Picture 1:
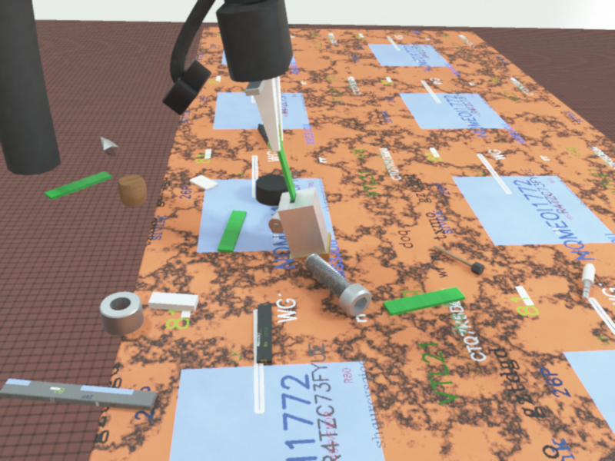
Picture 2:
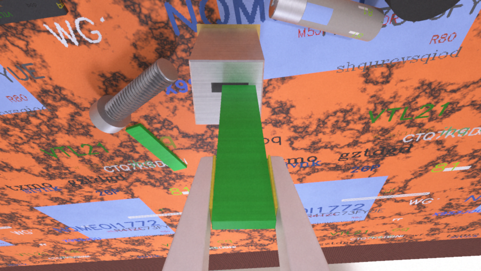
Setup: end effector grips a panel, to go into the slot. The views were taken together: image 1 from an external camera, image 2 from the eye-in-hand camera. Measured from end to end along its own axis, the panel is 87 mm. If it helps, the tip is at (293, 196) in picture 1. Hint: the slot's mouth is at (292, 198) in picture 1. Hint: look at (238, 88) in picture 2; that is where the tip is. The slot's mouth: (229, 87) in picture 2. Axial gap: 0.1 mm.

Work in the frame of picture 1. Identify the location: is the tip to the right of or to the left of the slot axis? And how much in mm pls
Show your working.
Tip at (293, 196), slot at (292, 198)
Gap along the axis ≈ 0.1 mm
Pushed straight in, it lands at (293, 196)
Its miss has a component of 1.3 px right
Scale that way ≈ 0.9 px/mm
Offset = 1.3 / 0.9 = 1.4 mm
So: right, 1.4 mm

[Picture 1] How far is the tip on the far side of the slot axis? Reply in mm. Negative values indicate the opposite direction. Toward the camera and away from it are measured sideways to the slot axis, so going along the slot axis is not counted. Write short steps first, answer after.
Picture 1: tip at (293, 196), slot at (292, 198)
Picture 2: tip at (238, 88), slot at (229, 87)
Let g be the gap along the axis, d the offset away from picture 1's camera, and s the offset to the right in picture 1
s ≈ 1.5 mm
In picture 1 it looks 2.3 mm out along the axis: 0.89 g + 0.46 d = 2.3
In picture 2 it looks 4.9 mm across the axis (right is positive): 0.96 d + 0.27 s = 4.9
Solving: g = 0.2 mm, d = 4.7 mm
So: +4.7

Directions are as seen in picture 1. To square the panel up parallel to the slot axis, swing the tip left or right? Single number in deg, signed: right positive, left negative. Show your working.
Tip at (293, 196)
50 mm back along its center line: (282, 156)
If it were straight, that would be at (282, 156)
The difference has a component of 0.0 px left
At about 0.93 px/mm, that's 0.0 / 0.93 = 0.0 mm
Its rear end leans asin(0.0 / 50) = 0° that way
So: 0
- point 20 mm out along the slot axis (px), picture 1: (288, 182)
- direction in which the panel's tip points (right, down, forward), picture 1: [0.23, 0.83, 0.50]
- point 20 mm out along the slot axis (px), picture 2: (229, 105)
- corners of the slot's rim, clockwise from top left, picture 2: (211, 82), (248, 82), (248, 92), (211, 92)
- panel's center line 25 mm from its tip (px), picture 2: (239, 111)
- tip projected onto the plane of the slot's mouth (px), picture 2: (238, 88)
